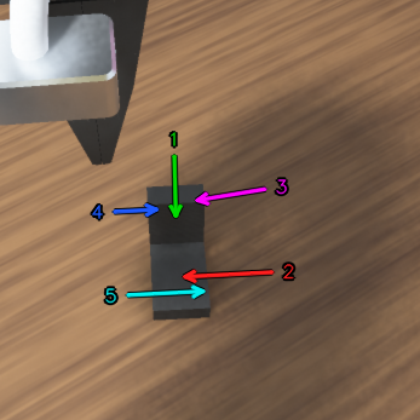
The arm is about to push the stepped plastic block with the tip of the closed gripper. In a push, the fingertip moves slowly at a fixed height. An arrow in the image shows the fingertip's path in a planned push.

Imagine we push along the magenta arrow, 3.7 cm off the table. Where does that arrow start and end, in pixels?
From [264, 189] to [197, 200]

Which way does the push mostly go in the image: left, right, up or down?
left

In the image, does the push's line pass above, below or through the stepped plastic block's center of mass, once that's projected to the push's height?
Above it

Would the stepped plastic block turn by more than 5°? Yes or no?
Yes
